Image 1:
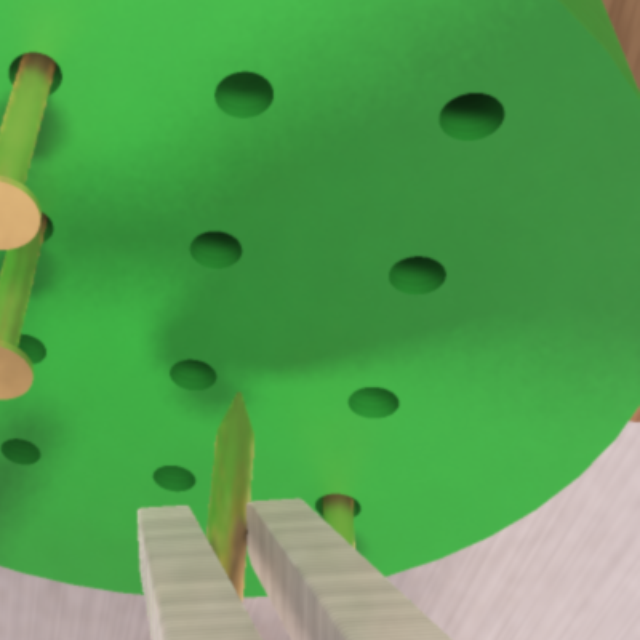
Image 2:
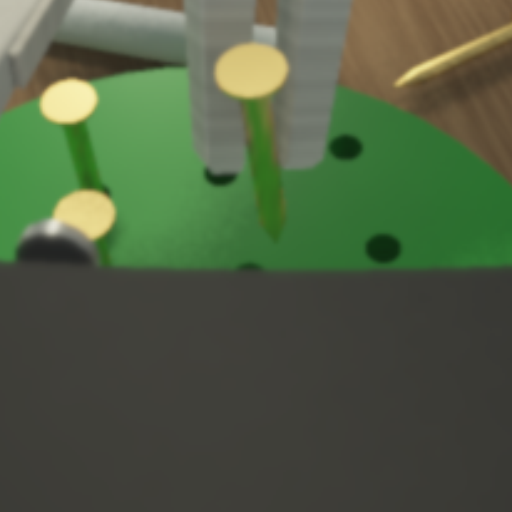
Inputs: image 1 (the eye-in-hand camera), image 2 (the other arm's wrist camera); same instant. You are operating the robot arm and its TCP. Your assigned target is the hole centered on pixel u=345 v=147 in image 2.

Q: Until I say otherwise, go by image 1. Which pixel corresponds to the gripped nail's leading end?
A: (239, 393)

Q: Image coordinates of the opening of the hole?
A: (471, 117)

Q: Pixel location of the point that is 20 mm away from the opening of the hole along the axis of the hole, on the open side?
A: (494, 225)

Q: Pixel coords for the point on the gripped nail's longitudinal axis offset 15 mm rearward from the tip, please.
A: (230, 488)

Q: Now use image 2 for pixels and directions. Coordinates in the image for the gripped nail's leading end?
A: (276, 241)

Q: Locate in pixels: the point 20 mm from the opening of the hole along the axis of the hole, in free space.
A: (345, 81)

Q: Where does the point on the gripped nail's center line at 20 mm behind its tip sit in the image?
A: (265, 170)

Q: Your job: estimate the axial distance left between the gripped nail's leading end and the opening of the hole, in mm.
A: 19.8

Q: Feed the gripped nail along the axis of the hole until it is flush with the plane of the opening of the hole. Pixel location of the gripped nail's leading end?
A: (281, 301)

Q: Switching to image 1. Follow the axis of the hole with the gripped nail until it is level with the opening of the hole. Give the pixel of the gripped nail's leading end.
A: (242, 288)

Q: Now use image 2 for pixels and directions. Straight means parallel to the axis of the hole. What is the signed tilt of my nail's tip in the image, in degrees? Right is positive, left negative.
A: 2.1°

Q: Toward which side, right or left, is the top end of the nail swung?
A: left

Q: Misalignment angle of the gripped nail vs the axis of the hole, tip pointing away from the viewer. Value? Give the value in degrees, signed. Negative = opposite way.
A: 0.8

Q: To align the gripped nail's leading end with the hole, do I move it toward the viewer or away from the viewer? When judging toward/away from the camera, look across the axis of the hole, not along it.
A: away

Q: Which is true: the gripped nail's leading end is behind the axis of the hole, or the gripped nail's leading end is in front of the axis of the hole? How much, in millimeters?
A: 36.5 mm in front

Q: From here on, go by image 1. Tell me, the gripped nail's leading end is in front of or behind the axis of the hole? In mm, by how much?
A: 26.4 mm behind
